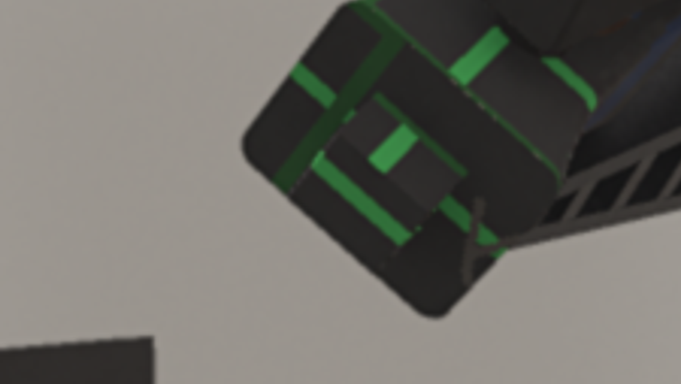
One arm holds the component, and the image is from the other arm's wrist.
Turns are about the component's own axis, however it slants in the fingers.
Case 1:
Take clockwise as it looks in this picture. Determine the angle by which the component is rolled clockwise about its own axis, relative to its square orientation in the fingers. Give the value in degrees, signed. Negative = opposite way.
9

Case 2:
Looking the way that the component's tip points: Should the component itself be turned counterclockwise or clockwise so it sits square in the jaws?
Clockwise

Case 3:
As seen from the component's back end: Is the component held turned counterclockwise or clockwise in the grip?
Counterclockwise

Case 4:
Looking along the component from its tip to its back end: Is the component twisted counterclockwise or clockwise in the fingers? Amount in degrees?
9° clockwise

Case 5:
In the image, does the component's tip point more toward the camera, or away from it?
Toward
